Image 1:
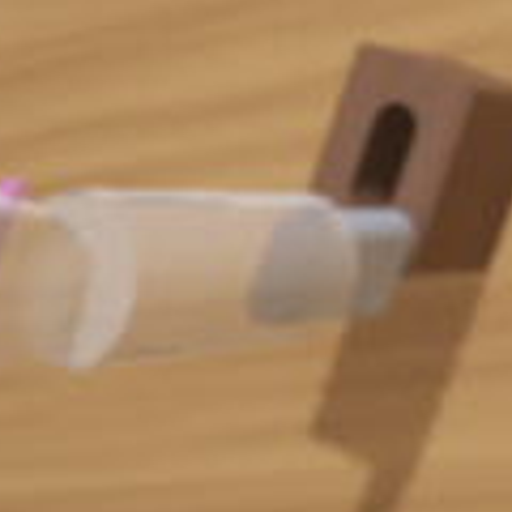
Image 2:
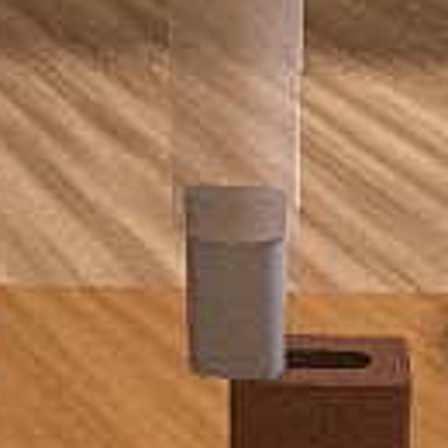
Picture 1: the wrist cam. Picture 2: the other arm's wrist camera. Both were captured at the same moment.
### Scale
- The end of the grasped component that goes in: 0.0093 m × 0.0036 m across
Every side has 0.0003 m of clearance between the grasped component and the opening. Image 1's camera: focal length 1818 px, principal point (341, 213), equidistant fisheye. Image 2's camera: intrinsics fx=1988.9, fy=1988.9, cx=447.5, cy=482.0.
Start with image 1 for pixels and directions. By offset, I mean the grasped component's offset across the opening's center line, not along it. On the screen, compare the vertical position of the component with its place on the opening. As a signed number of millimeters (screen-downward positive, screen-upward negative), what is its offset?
+8.9 mm
